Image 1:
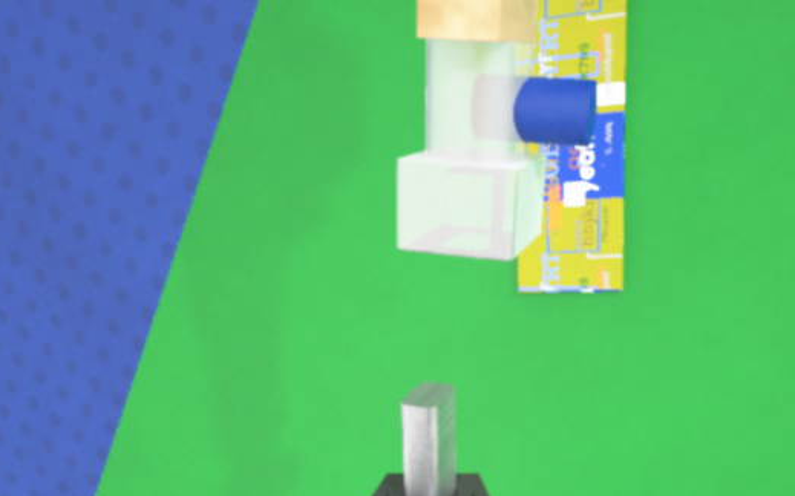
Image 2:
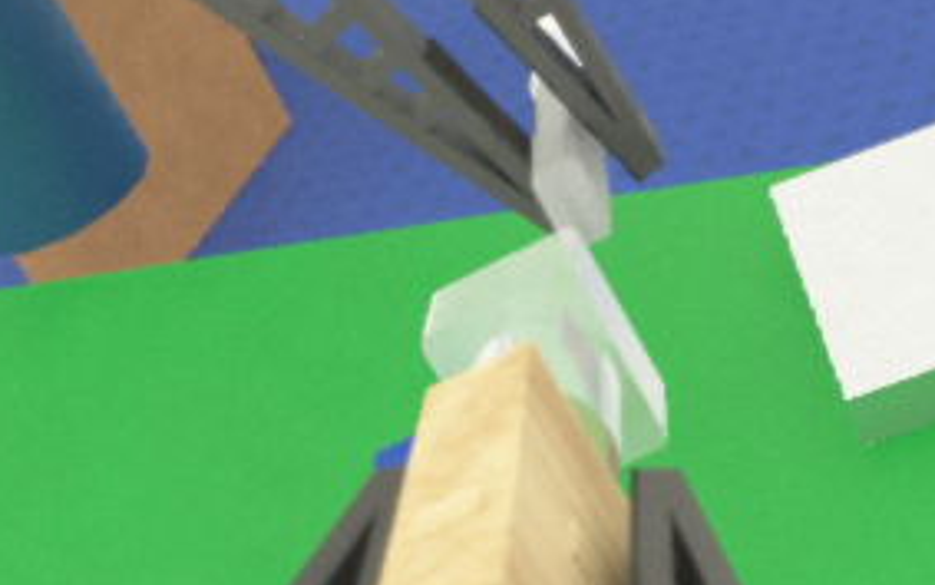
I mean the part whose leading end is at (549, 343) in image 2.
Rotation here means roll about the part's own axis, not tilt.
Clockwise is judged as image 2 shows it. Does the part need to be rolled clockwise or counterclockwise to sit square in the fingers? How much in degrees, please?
clockwise, 28 degrees

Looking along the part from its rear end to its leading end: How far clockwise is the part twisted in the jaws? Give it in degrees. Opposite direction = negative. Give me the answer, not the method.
-28
